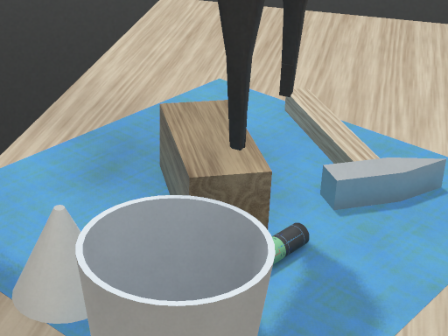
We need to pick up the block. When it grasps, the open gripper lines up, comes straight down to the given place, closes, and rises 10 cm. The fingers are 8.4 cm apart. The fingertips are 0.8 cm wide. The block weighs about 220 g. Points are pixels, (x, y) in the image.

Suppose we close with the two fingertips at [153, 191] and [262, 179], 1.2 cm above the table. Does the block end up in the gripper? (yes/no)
yes
